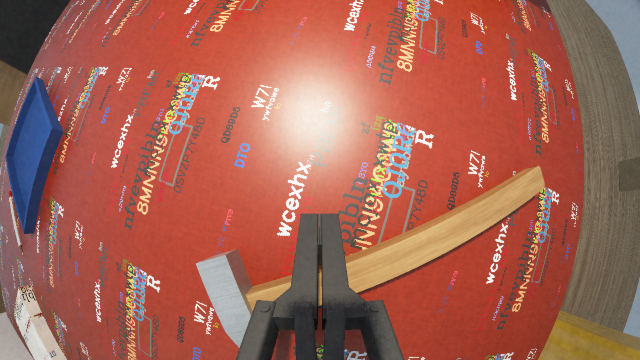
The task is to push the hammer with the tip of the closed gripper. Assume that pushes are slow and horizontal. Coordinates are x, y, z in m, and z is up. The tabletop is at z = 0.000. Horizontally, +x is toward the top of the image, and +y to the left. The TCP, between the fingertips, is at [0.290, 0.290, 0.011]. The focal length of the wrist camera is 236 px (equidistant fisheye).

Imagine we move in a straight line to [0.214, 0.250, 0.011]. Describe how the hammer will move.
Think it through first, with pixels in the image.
The push goes from [319, 224] to [384, 341].
In the image, it goes mostly down.
The center of mass is at [266, 298].
The push's line passes right of the center of mass.
Pushing down, right of the center of mass, turns it clockwise.
Answer: It slides, and turns clockwise by about 50° (seen from above).

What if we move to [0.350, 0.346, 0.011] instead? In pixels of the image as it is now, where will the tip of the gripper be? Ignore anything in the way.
[229, 122]
